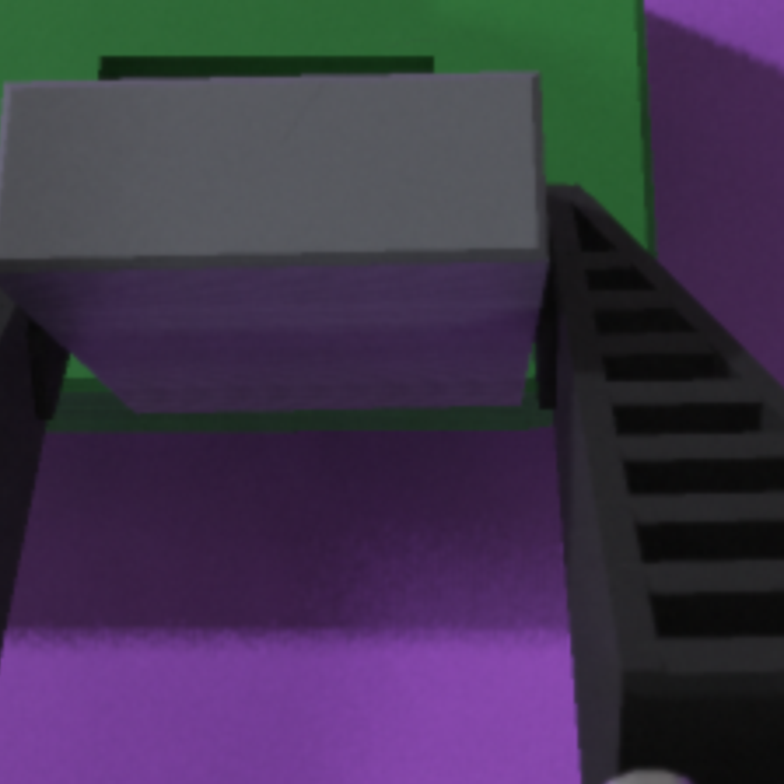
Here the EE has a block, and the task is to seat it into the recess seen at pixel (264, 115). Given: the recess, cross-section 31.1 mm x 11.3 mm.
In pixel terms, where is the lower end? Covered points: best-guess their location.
(330, 341)

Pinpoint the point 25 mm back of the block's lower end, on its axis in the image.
(306, 273)

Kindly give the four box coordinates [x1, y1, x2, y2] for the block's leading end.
[145, 277, 513, 406]

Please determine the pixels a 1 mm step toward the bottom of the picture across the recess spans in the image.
10.7

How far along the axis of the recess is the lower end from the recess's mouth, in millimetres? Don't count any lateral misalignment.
9.5 mm

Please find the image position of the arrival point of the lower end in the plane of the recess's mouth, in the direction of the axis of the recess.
(337, 361)

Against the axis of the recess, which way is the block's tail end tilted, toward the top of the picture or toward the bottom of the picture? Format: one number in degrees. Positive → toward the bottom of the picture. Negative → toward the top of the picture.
0

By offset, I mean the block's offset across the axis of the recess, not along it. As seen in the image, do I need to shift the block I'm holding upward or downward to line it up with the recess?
upward

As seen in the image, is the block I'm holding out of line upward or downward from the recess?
downward

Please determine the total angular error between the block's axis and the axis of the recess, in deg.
0
